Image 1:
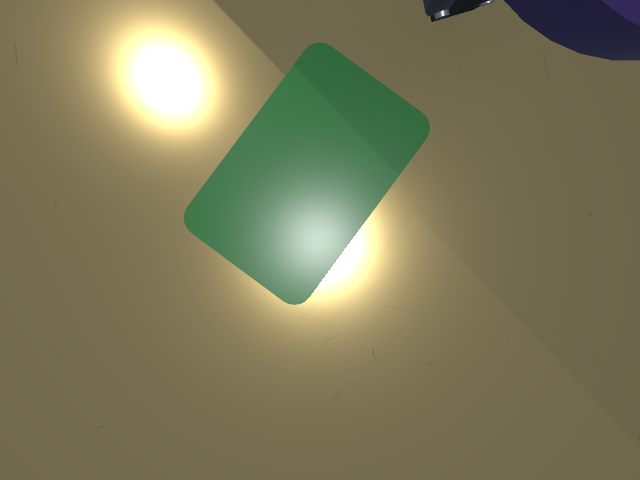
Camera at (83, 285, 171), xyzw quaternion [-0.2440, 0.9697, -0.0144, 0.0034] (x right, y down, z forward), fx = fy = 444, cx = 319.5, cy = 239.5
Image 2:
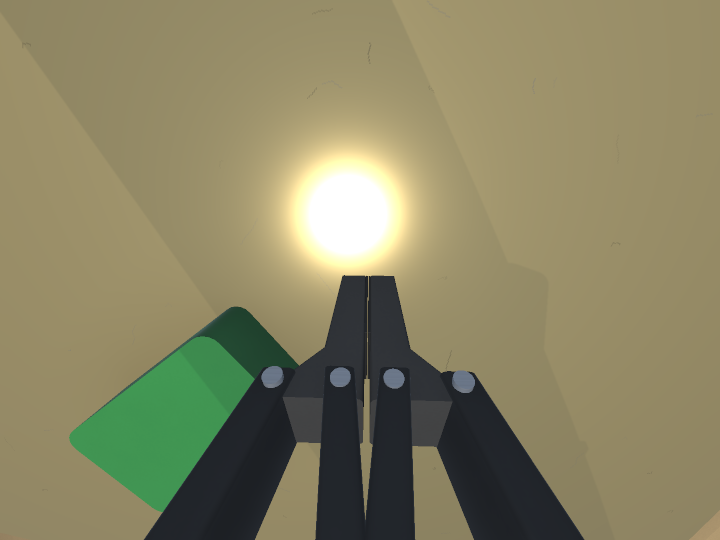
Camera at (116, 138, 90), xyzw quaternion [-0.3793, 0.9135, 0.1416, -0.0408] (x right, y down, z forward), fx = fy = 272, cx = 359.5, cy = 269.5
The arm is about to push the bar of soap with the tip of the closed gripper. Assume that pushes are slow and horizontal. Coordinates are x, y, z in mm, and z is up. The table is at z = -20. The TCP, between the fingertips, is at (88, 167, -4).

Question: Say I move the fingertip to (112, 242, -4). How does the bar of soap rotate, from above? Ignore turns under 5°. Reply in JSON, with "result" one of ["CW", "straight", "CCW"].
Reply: {"result": "CCW"}

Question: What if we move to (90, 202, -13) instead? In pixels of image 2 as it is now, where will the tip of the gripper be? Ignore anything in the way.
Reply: (306, 340)

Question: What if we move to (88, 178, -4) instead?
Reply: (347, 317)
